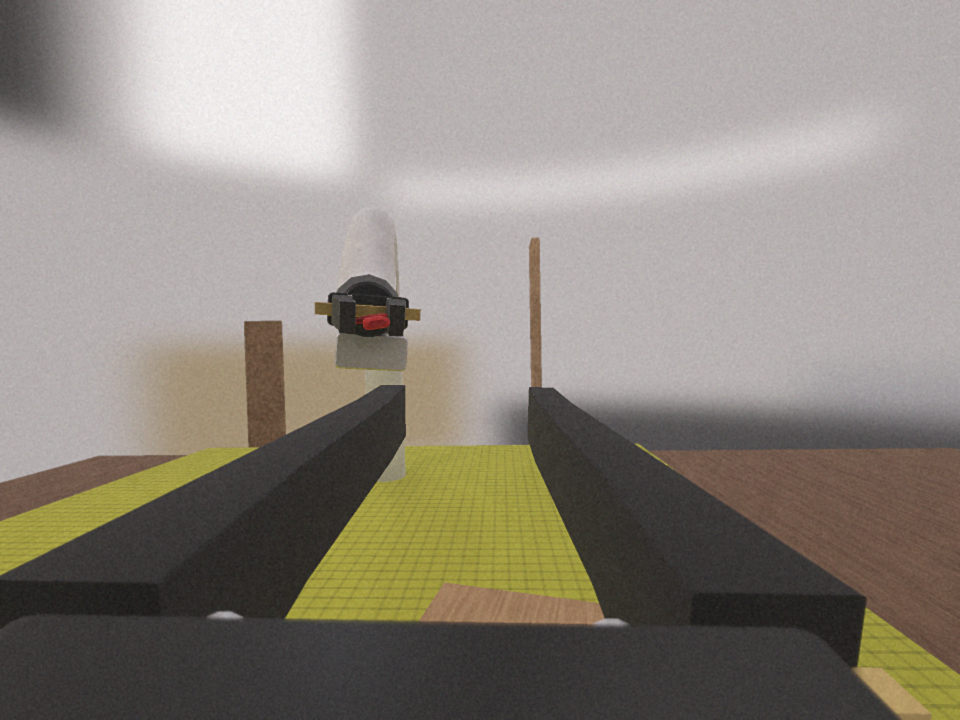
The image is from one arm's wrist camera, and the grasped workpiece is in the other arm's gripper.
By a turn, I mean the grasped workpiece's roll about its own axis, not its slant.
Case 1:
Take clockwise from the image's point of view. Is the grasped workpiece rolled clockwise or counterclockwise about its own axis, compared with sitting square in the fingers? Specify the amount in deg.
13° counterclockwise
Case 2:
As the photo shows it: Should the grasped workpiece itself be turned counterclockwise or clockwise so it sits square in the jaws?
Clockwise
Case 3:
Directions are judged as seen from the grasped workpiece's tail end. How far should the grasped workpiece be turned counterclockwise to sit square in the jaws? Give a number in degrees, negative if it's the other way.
13
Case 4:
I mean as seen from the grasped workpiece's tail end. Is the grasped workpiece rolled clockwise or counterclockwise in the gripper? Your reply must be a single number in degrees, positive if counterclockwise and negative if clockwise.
-13
